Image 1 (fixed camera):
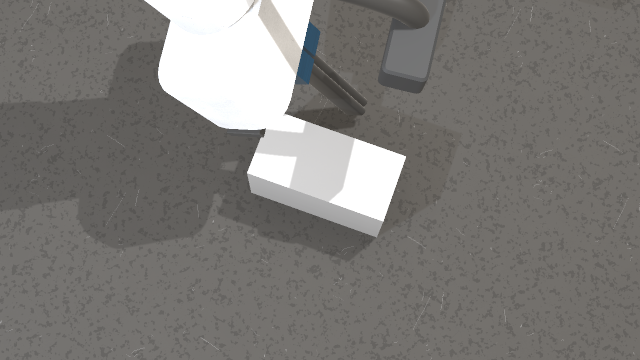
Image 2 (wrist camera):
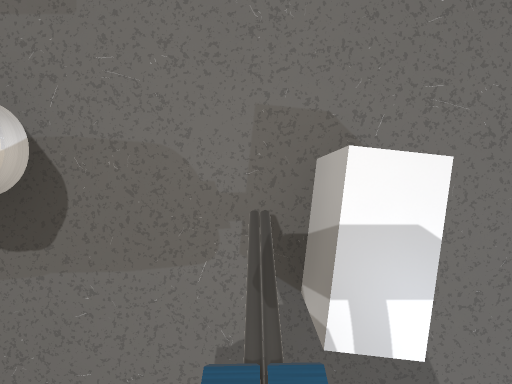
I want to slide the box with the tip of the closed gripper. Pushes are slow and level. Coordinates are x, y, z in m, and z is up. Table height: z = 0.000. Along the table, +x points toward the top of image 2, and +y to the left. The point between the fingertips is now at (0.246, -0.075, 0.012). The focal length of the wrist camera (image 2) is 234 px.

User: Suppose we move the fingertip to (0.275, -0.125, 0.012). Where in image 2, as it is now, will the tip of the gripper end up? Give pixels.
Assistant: (343, 172)

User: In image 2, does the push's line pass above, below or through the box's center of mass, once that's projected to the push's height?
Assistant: Above it

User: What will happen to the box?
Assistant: It slides, and turns clockwise by about 15° (seen from above).

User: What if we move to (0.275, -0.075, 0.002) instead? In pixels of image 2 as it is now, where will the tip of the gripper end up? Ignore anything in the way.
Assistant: (259, 172)

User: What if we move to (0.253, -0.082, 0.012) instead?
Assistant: (272, 208)
